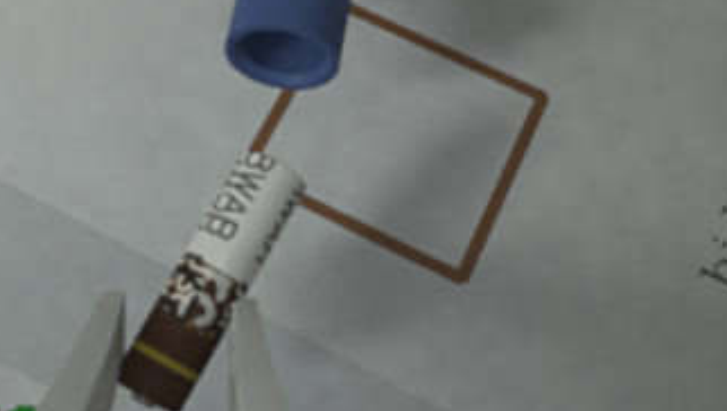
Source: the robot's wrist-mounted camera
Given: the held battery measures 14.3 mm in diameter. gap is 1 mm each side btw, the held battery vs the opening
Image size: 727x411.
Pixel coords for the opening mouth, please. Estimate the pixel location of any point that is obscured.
(281, 59)
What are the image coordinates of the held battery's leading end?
(274, 169)
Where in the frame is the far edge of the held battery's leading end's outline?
(273, 179)
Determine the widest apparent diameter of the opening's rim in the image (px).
82 px
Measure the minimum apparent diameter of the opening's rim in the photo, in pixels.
44 px
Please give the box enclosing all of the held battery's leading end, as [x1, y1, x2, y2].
[243, 149, 307, 189]
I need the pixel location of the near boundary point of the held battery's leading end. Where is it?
(275, 159)
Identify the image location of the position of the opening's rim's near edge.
(285, 36)
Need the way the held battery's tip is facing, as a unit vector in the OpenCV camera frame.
[0.49, -0.86, 0.16]
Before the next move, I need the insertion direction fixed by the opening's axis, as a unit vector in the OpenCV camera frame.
[0.20, -0.93, 0.31]
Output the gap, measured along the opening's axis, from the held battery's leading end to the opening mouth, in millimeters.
21.0 mm
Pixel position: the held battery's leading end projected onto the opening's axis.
(261, 155)
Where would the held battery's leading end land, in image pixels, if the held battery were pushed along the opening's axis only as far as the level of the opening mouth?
(293, 76)
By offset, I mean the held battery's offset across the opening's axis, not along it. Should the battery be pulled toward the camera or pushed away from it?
pulled
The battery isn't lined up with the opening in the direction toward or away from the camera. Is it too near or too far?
Too far
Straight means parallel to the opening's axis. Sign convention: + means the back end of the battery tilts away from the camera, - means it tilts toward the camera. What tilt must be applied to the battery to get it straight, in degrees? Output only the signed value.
-7.7
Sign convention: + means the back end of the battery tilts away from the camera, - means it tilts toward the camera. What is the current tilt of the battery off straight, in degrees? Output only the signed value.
+7.7
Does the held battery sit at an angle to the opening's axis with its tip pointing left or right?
right
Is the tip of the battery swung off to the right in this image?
Yes.
